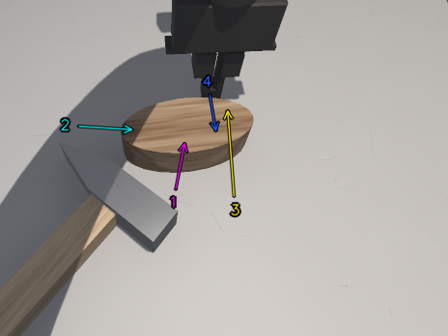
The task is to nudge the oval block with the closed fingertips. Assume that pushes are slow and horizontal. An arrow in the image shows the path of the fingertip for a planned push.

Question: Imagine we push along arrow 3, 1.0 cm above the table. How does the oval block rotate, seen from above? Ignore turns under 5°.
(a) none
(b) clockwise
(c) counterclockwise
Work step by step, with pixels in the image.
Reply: The push goes from [234, 196] to [227, 111].
In the image, it goes mostly up.
The center of mass is at [186, 134]. Projected to the push's height, it's at [185, 139].
The push's line passes right of the center of mass.
Pushing up, right of the center of mass, turns it counterclockwise.
Answer: c
